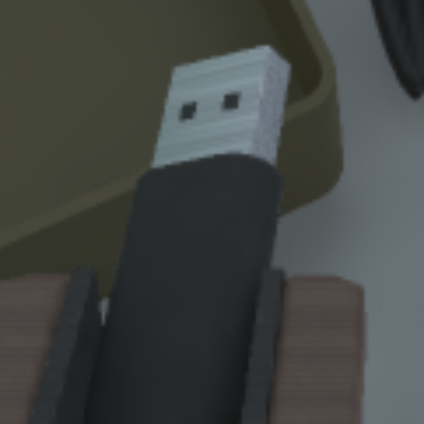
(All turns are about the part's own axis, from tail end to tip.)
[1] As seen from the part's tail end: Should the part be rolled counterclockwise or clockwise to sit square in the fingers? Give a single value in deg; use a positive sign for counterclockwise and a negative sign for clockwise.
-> -29.0
